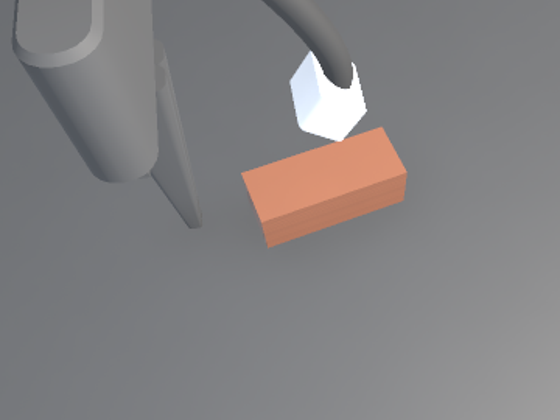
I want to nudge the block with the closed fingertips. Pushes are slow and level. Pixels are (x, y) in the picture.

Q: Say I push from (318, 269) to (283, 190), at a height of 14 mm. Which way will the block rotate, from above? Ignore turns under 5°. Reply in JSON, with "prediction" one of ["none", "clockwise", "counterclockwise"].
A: {"prediction": "clockwise"}
